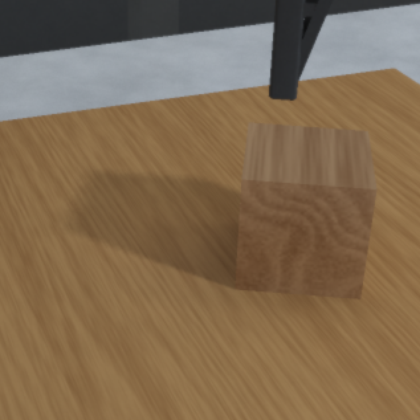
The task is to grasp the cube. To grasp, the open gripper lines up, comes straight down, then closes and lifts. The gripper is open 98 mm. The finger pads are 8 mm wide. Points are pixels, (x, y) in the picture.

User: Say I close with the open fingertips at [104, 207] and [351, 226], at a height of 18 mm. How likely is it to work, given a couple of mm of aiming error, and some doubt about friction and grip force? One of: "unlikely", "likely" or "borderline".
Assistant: unlikely
